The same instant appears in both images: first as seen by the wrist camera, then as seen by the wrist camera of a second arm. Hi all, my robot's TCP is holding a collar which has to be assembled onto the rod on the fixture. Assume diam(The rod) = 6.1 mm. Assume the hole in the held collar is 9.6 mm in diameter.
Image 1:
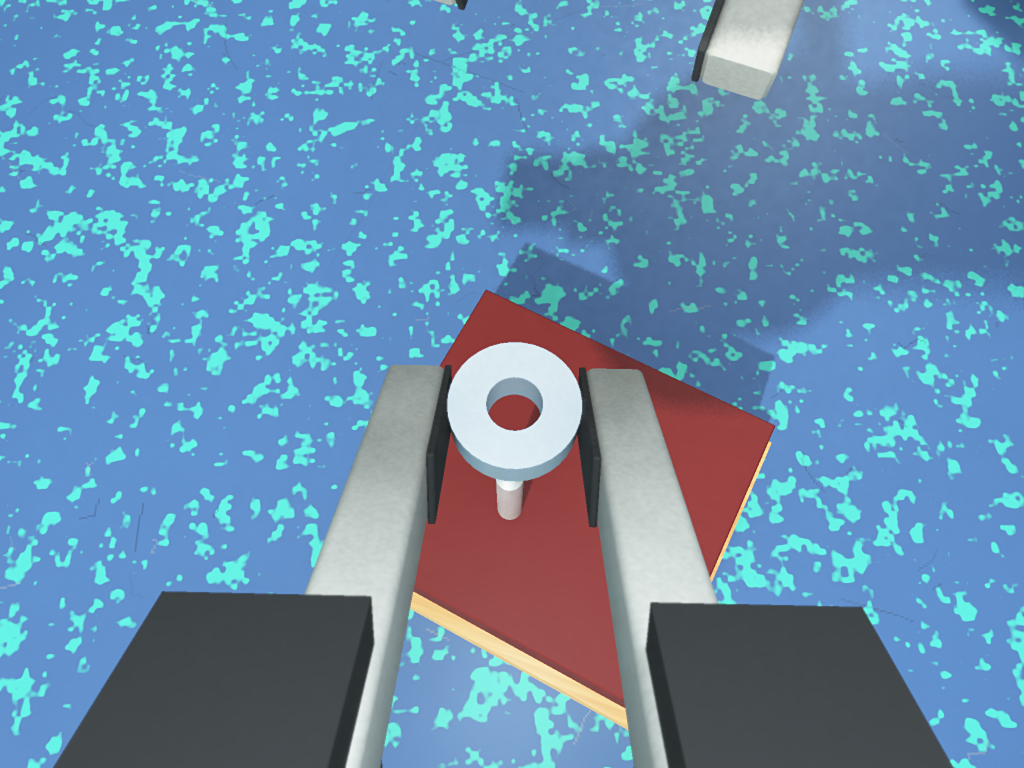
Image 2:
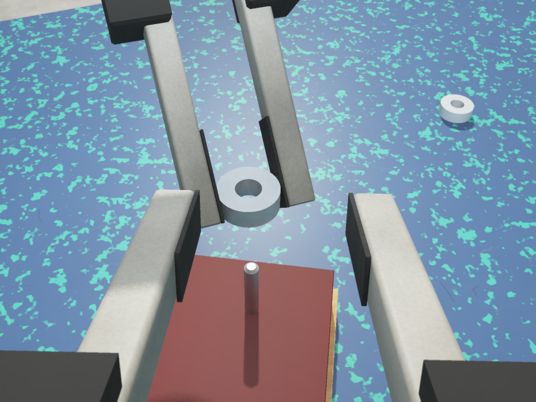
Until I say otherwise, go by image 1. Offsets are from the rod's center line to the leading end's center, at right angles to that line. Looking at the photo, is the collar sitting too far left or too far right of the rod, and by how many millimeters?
Too far right, 1 mm

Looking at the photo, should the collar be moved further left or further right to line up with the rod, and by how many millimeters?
Further left, 1 mm
